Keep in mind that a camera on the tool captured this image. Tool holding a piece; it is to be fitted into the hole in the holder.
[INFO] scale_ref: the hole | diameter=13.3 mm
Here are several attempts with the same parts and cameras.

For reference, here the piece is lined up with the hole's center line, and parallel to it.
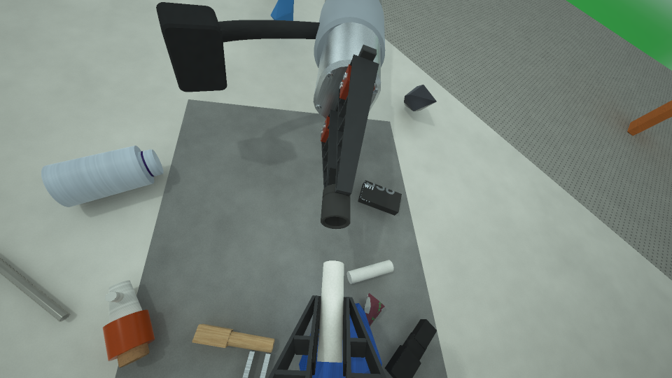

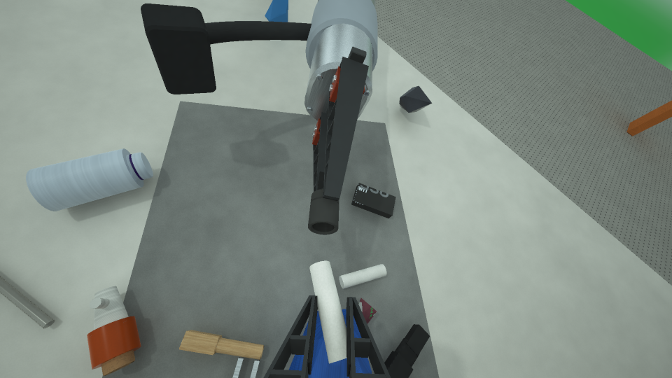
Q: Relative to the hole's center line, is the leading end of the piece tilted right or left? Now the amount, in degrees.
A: 17 deg left
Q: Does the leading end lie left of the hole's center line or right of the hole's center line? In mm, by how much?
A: 0.4 mm left
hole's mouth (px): (323,228)

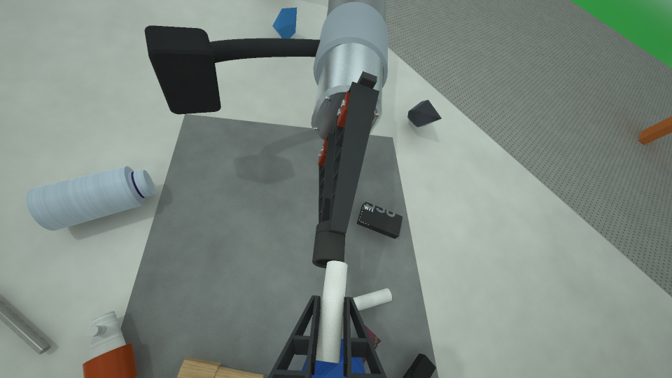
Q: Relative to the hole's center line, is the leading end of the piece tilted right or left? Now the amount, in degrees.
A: 3 deg right
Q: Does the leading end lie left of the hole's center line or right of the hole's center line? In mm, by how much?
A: 5.2 mm right
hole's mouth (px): (328,263)

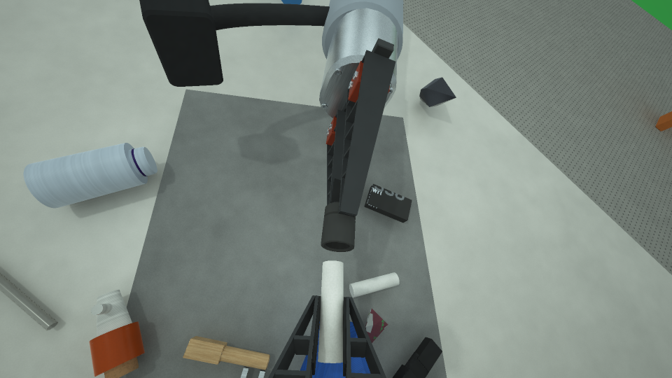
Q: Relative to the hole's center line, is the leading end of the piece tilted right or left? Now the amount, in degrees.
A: 4 deg left
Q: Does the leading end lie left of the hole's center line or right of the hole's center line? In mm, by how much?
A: 1.6 mm left
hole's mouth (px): (337,247)

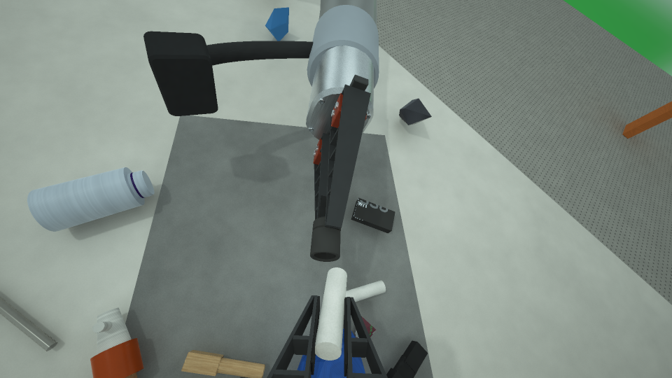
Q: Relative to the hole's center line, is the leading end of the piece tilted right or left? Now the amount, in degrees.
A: 5 deg right
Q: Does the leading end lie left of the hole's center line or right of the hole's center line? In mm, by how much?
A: 7.9 mm right
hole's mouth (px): (324,257)

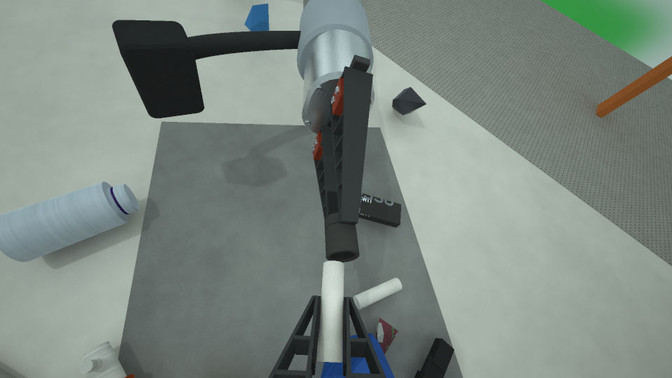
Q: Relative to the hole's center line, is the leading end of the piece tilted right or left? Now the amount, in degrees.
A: 6 deg right
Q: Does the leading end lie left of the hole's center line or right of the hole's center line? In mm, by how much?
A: 5.3 mm left
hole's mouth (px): (342,257)

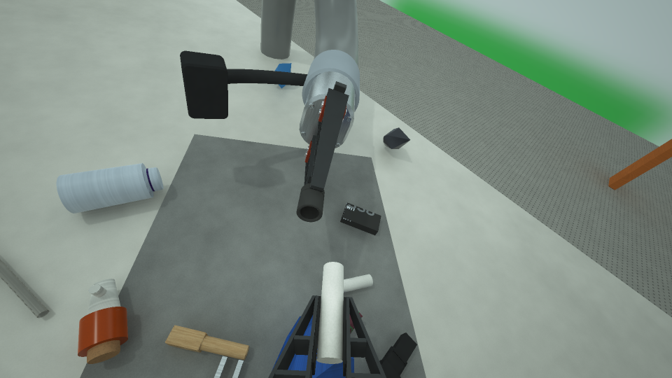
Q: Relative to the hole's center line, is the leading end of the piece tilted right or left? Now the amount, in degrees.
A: 0 deg
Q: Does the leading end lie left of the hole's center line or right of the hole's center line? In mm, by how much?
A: 18.5 mm right
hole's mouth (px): (309,213)

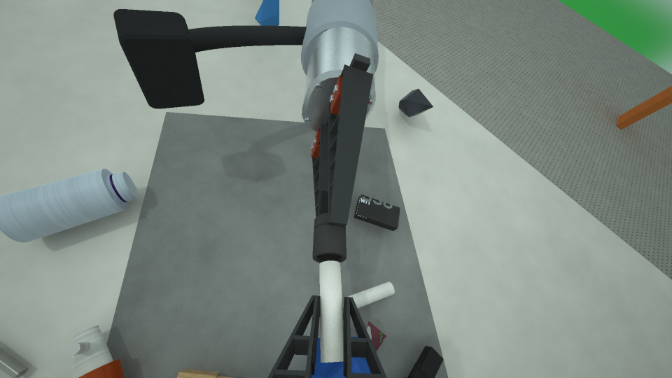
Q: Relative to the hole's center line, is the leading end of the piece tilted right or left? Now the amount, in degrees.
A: 3 deg left
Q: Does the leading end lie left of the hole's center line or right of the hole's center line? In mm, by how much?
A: 0.2 mm right
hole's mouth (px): (329,258)
